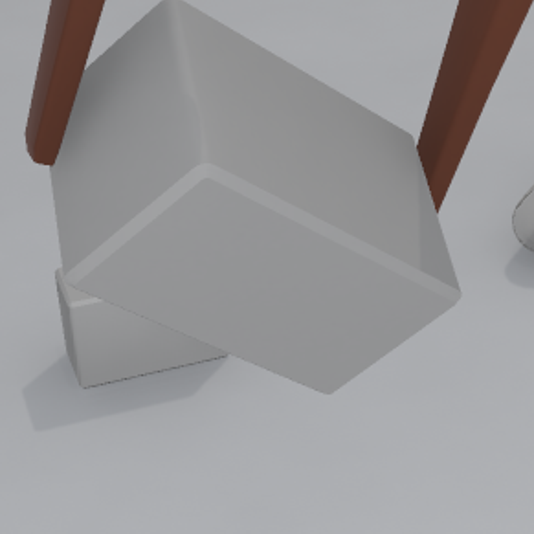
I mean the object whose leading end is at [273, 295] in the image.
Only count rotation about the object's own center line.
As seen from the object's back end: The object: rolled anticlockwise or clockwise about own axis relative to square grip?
anticlockwise
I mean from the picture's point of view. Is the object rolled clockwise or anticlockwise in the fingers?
clockwise
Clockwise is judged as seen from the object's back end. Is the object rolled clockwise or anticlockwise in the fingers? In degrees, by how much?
anticlockwise, 20°
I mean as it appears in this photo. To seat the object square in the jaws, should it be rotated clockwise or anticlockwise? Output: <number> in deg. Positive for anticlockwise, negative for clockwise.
20
